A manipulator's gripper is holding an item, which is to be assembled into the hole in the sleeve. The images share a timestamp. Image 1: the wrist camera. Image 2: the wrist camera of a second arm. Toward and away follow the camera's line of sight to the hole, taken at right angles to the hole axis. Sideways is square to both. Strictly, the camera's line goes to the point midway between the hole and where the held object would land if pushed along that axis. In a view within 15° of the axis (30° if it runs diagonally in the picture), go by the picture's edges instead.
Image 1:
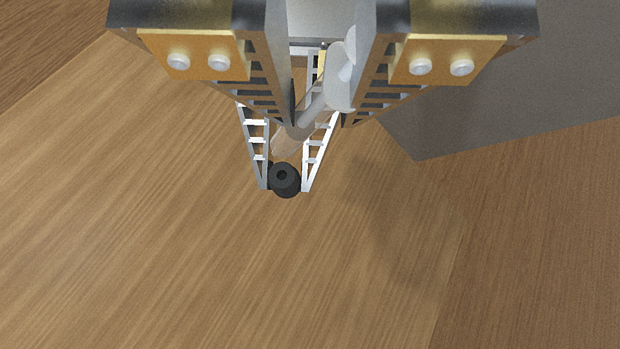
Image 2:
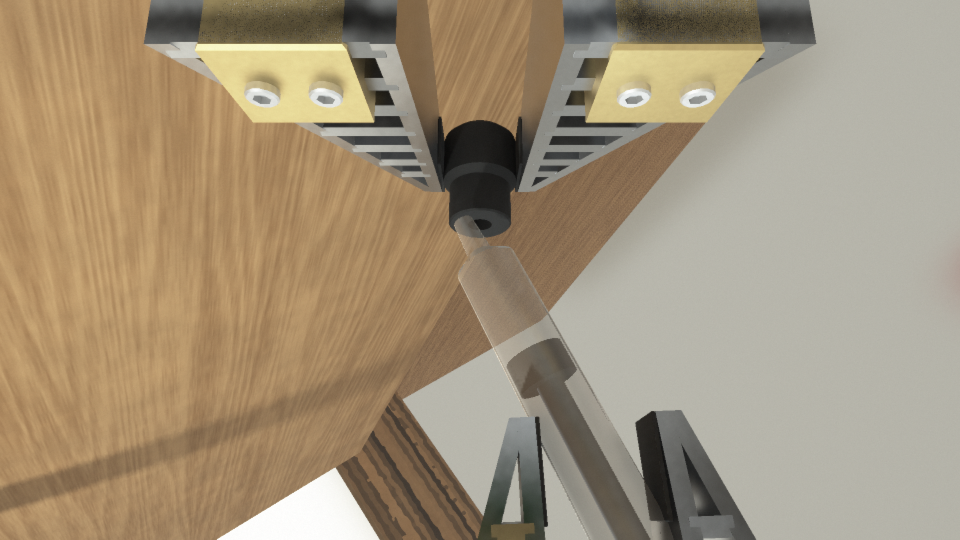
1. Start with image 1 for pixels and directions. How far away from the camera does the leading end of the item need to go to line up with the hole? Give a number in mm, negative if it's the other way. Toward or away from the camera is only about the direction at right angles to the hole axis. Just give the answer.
-10.3
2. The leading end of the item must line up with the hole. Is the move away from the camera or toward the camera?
toward
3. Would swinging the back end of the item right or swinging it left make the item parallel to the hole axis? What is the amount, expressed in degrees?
23.8° left
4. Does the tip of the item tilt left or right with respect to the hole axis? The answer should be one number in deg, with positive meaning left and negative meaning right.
23.8
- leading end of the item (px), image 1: [275, 153]
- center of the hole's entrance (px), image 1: [281, 175]
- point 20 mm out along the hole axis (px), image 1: [276, 165]
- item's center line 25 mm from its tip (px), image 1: [291, 134]
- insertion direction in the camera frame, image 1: [0.05, 0.22, 0.97]
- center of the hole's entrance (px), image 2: [480, 224]
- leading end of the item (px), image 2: [463, 222]
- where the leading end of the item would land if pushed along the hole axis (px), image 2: [463, 202]
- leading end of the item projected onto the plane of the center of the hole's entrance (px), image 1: [276, 155]
